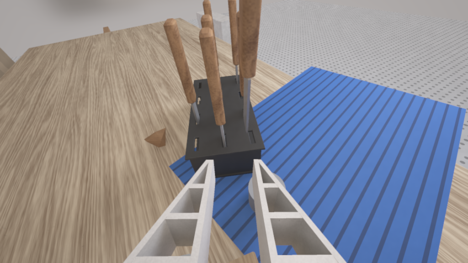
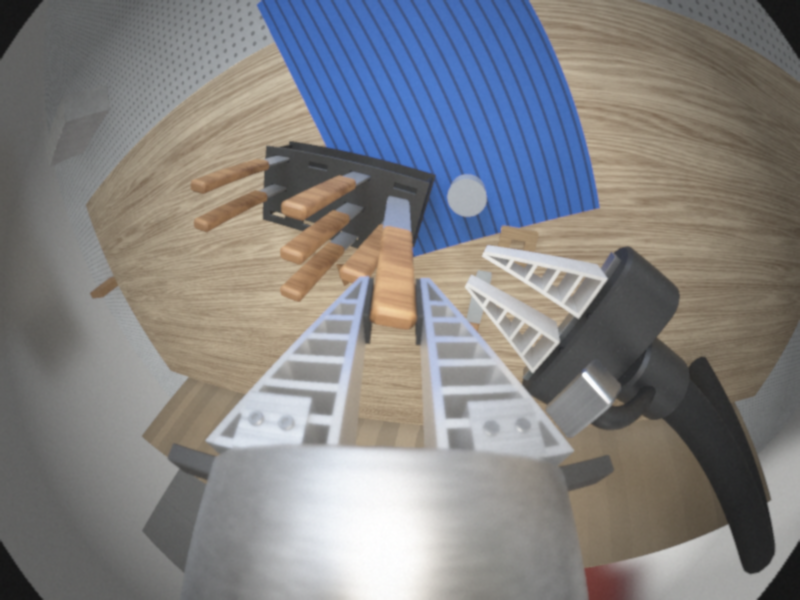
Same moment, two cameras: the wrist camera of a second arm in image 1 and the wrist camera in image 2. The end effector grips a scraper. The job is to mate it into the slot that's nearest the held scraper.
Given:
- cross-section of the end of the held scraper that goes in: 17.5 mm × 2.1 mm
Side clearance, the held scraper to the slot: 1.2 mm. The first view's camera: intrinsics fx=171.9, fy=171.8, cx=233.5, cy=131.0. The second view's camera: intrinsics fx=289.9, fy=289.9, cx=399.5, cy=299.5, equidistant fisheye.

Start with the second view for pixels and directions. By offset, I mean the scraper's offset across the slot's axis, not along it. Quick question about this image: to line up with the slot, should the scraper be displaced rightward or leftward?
It should be displaced rightward.

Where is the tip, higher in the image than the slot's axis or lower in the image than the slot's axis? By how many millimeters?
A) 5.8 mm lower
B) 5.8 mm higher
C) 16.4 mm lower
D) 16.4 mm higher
A

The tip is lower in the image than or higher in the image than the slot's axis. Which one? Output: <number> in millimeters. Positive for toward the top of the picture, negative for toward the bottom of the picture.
-5.8

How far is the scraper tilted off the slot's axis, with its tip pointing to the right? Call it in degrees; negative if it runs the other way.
-13

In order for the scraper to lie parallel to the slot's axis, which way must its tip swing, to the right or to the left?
Right

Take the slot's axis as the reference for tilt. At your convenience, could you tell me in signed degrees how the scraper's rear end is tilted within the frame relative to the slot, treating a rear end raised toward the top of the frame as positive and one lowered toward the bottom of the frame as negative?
-3°

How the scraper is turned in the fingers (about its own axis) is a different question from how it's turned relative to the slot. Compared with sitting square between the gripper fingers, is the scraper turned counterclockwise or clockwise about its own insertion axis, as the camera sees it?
Clockwise

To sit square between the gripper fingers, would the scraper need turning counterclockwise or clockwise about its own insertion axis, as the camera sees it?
Counterclockwise
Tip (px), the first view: (245, 126)
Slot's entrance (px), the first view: (251, 136)
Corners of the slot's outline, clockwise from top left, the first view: (247, 130), (251, 130), (255, 142), (251, 143)
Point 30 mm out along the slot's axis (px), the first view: (251, 115)
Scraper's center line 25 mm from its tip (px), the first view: (246, 112)
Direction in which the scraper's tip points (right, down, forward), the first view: [0.04, 0.52, 0.85]
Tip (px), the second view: (398, 198)
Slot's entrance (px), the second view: (405, 188)
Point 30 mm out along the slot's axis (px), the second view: (396, 196)
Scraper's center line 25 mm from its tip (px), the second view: (397, 208)
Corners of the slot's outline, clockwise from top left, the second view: (394, 182), (416, 189), (415, 194), (393, 187)
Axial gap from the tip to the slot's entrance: 14.9 mm
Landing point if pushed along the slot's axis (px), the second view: (402, 194)
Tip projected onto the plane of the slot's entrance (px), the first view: (245, 136)
